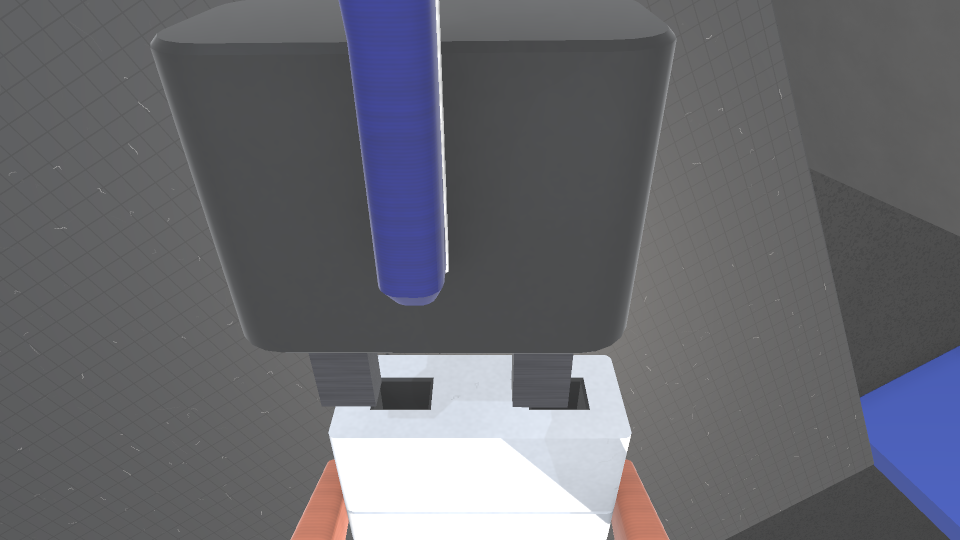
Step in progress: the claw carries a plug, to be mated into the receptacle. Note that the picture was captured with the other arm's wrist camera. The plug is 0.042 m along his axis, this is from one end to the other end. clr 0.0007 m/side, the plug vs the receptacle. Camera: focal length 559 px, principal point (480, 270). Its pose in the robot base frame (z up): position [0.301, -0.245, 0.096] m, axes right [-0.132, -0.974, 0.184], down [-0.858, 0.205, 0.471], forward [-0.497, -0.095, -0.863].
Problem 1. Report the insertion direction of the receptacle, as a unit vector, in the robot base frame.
[-0.99, 0.12, -0.10]
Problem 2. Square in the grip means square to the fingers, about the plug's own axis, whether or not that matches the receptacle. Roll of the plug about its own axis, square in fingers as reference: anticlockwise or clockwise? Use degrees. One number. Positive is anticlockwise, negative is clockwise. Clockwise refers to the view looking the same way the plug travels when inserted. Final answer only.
0
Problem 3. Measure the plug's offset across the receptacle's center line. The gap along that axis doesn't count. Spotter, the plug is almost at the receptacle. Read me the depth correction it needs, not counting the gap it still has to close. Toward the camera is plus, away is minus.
-9.6 mm
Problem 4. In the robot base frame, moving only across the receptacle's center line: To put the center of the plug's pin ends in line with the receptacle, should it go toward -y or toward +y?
-y
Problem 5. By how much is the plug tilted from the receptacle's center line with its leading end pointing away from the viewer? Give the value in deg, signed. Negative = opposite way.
0
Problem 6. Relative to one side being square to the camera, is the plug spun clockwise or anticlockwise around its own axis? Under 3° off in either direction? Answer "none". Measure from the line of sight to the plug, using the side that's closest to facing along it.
Clockwise
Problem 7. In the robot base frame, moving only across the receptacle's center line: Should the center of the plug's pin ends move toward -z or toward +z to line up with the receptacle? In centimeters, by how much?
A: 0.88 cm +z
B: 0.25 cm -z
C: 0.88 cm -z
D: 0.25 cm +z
C
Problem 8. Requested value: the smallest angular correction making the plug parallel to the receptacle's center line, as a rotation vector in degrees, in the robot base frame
[0, 0, -1]
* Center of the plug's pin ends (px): (445, 396)
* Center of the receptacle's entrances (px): (479, 393)
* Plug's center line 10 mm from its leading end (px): (441, 332)
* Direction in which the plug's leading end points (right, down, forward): [0.01, 0.83, 0.56]
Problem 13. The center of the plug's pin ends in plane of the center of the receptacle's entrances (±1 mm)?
No
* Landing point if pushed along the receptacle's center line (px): (448, 449)
